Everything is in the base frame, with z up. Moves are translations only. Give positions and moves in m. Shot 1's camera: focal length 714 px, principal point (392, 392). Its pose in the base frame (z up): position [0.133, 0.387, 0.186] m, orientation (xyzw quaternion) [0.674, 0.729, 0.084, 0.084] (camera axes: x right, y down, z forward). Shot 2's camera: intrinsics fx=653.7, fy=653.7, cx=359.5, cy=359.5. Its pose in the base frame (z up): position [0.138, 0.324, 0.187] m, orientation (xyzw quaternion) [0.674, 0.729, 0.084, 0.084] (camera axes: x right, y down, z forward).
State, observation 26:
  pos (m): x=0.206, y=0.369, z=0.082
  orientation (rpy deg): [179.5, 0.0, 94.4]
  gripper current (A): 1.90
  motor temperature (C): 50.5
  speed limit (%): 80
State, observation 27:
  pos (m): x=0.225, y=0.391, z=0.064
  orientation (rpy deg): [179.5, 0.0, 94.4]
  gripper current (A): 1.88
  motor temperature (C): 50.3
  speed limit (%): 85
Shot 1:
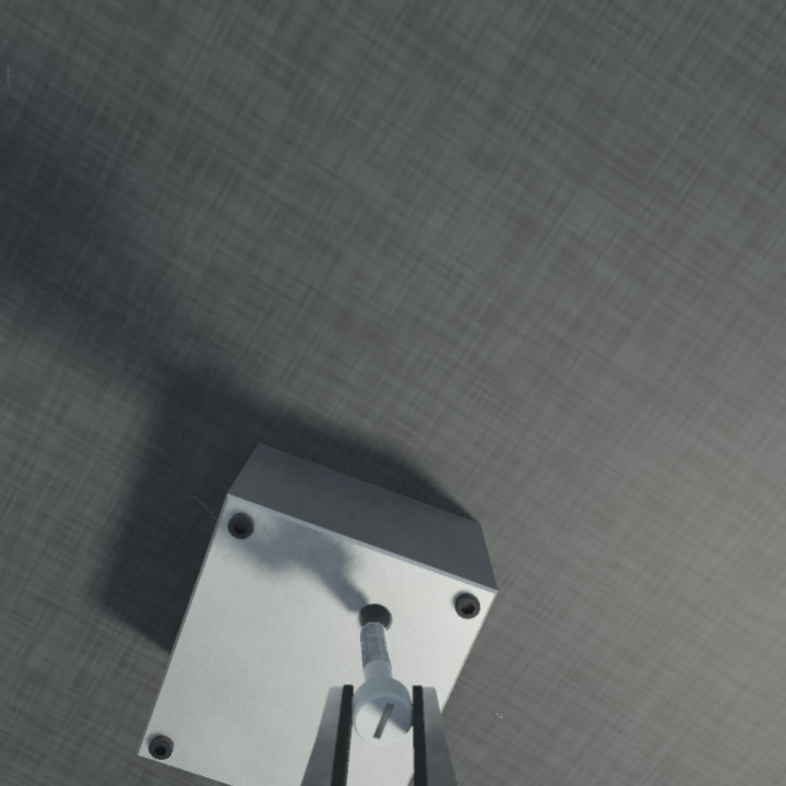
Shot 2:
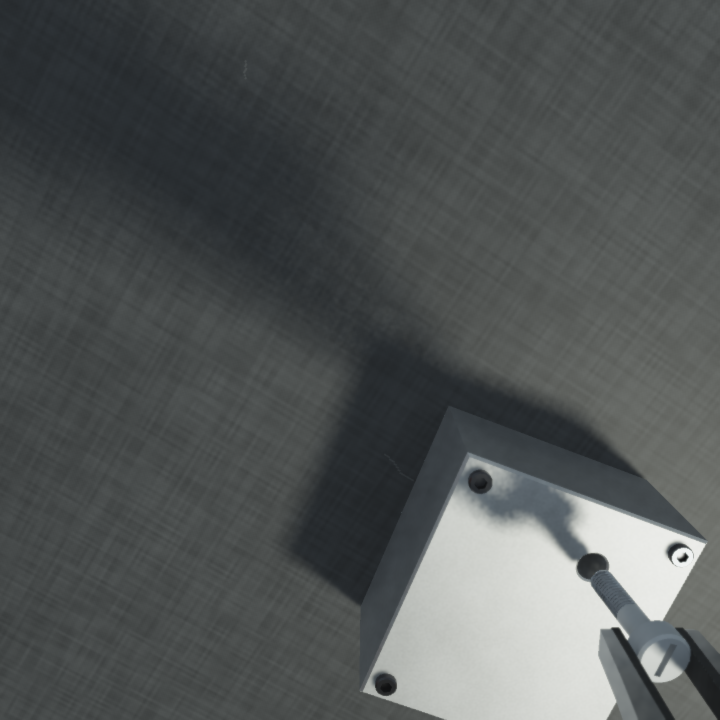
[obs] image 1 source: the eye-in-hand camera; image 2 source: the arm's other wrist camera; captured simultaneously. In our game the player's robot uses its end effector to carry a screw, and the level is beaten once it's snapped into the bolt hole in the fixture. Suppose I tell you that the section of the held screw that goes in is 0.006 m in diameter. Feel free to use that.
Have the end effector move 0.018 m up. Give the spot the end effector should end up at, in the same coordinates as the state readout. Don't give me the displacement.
x=0.225, y=0.391, z=0.082
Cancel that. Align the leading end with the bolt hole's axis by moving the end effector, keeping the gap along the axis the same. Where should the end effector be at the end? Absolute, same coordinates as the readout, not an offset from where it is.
x=0.225, y=0.391, z=0.064
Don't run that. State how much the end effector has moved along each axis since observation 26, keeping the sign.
x=0.019, y=0.022, z=-0.018
